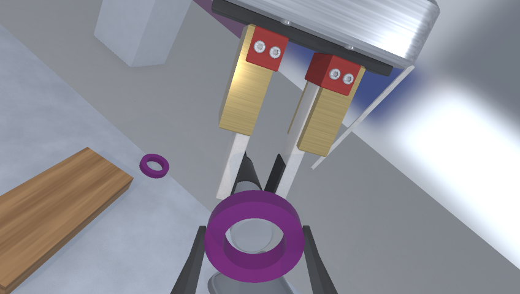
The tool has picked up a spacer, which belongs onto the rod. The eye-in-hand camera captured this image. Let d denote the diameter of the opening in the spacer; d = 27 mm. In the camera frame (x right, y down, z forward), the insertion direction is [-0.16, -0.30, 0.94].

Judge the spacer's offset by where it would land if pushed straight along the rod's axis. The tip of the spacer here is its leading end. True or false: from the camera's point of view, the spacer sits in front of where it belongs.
True
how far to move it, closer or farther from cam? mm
farther, 16.5 mm
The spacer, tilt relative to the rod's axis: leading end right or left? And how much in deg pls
9 degrees right
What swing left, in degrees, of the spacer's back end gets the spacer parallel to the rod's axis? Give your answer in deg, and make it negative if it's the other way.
-9
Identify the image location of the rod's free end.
[253, 236]
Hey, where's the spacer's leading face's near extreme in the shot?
[245, 190]
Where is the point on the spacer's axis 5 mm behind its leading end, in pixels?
[254, 237]
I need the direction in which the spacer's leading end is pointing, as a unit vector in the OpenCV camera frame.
[-0.02, -0.36, 0.93]
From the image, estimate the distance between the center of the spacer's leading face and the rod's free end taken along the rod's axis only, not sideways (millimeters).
18.5
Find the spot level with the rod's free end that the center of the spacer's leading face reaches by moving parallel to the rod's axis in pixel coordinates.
[249, 209]
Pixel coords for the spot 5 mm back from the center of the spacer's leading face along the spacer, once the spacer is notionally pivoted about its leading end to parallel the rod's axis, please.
[256, 237]
